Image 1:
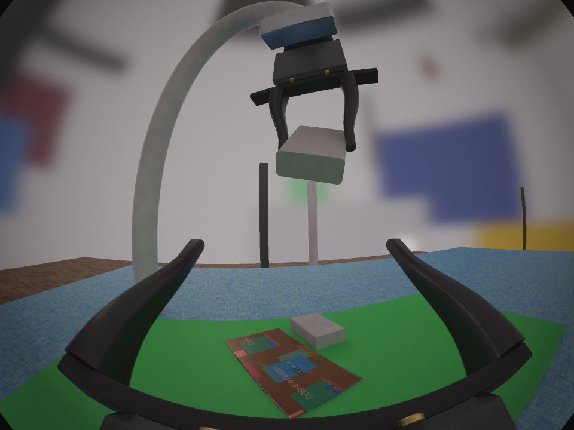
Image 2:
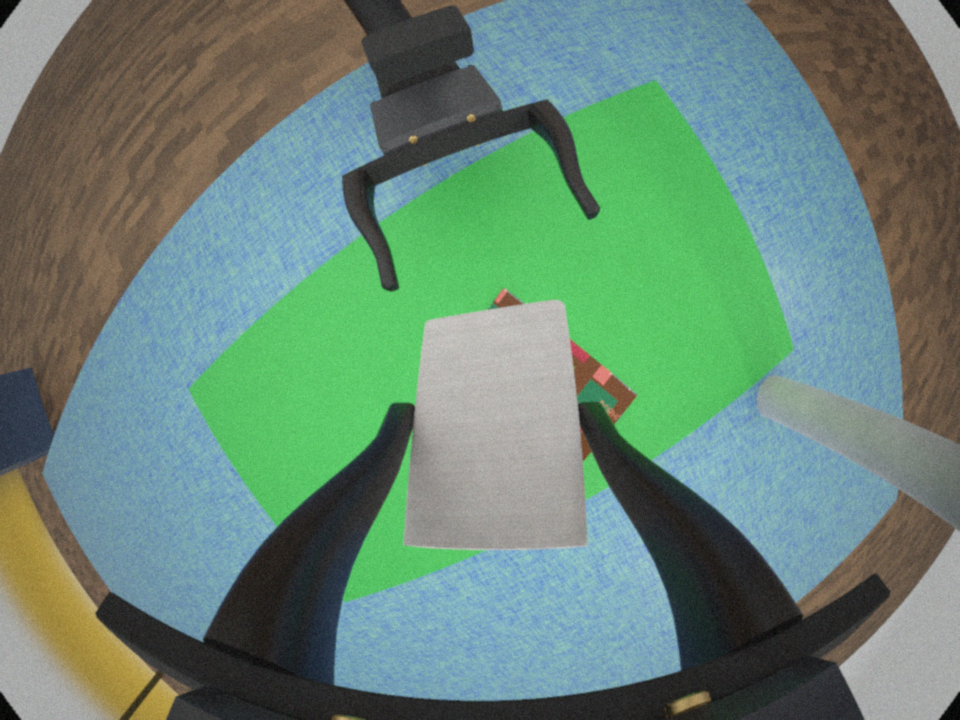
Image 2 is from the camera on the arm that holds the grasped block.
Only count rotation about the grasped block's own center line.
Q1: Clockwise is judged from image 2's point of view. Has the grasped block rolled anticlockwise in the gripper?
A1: Yes

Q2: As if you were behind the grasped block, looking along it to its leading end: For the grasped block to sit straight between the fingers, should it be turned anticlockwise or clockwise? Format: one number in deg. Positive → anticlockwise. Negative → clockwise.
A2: -16

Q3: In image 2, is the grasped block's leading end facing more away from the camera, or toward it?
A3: Away
